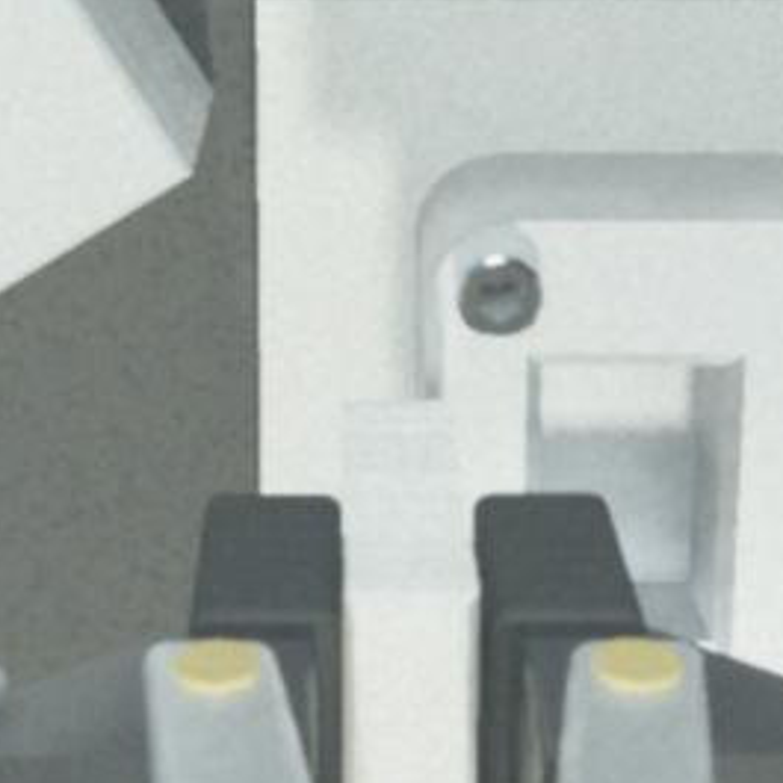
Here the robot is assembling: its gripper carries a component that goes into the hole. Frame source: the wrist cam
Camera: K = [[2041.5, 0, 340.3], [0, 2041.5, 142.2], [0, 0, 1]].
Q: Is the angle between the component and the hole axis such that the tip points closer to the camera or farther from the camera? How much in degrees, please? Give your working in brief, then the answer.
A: If it were straight, the component would be seen about 24° from end-on
It's seen about 24° from end-on
Its tail end leans 24 - 24 = 0°
Answer: 0 deg
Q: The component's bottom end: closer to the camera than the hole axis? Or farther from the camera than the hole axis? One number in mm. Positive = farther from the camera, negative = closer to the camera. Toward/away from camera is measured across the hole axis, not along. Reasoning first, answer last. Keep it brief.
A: Tip at [393, 504], hole at [630, 512]
Gap along the axis ≈ 2.4 mm
Pushed straight in, it lands at [392, 491]
Its miss has a component of 67.1 px closer to the camera
Scale that way ≈ 11.94 px/mm
Offset = 67.1 / 11.94 = 5.6 mm
Answer: -5.6
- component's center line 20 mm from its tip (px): [402, 627]
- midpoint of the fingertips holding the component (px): [405, 635]
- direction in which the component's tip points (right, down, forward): [-0.01, -0.24, 0.97]
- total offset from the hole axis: 18.6 mm
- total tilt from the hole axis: 0 deg
